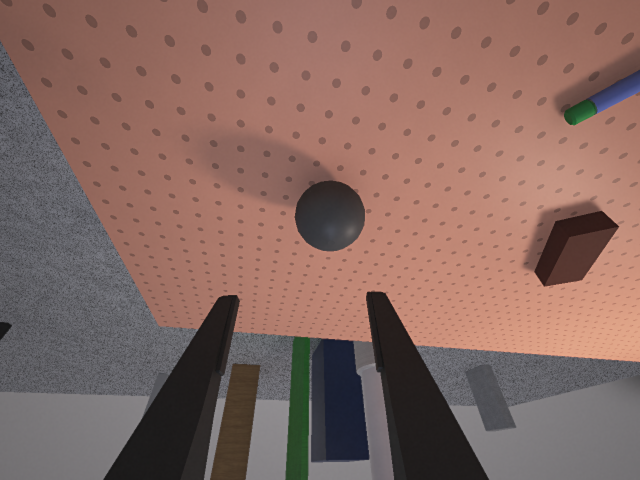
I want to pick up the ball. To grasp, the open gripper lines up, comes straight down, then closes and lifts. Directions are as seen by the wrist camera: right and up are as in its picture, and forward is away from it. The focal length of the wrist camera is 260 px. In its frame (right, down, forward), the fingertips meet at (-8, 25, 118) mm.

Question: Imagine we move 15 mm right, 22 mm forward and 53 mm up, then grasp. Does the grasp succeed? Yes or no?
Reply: No
